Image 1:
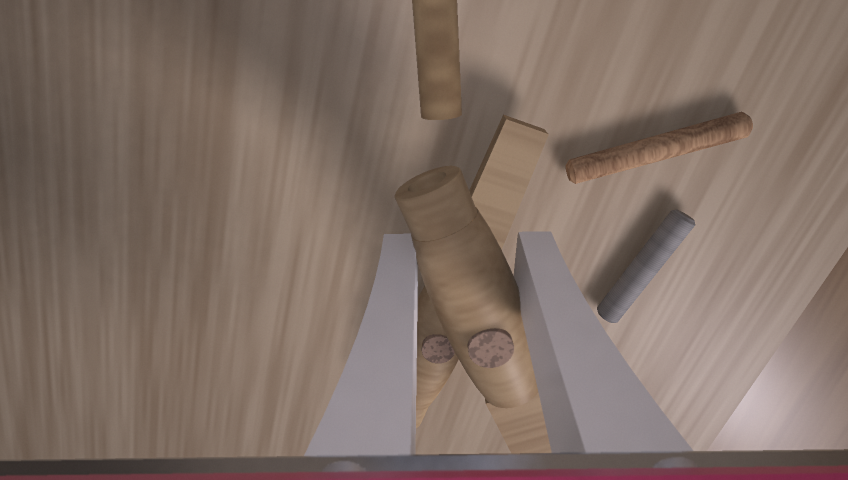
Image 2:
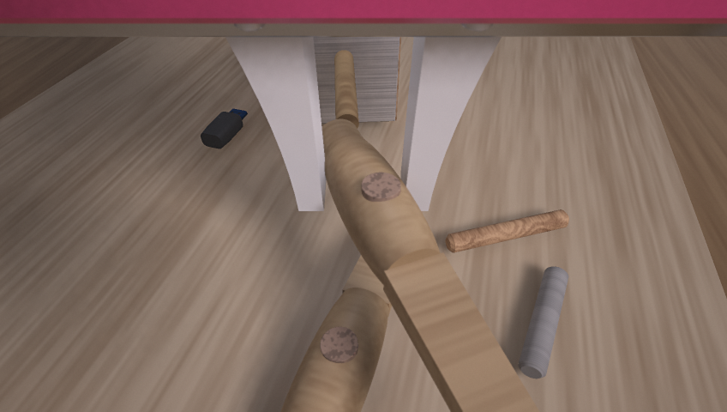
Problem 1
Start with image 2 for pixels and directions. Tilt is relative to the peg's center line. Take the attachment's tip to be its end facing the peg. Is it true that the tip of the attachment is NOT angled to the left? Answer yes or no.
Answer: no

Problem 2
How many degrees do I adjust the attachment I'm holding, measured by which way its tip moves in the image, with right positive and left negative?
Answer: 18°

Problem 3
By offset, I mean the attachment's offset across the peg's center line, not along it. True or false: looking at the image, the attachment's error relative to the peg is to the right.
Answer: False

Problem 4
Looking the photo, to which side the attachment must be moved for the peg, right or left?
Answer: Right

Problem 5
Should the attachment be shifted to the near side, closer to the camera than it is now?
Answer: No
